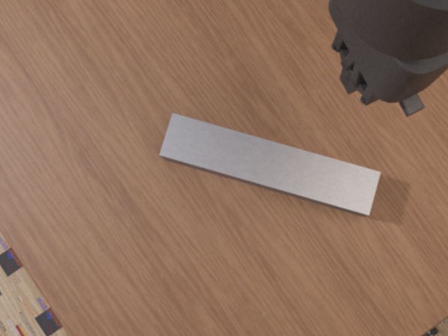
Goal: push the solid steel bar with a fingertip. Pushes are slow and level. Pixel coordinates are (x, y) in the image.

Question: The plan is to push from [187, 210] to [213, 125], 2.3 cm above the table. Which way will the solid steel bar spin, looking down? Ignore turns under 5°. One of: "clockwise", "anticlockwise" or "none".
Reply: clockwise
